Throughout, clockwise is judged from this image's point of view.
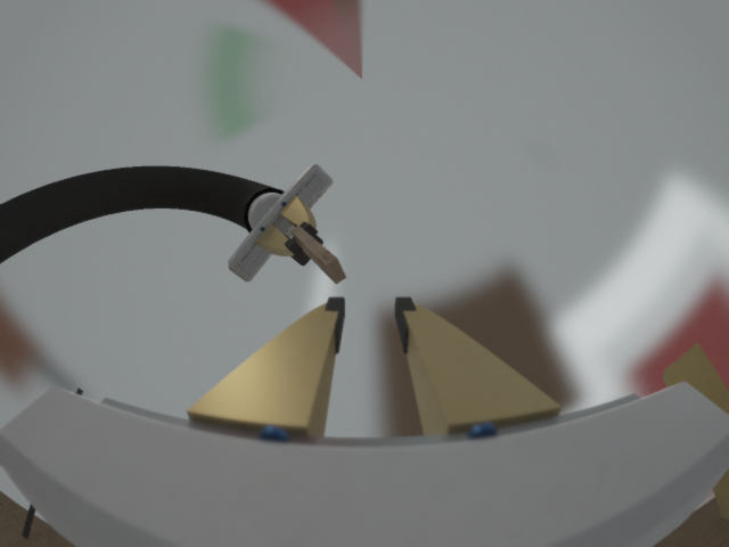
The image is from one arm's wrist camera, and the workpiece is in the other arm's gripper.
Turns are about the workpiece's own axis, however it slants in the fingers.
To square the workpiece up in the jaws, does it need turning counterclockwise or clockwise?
Counterclockwise
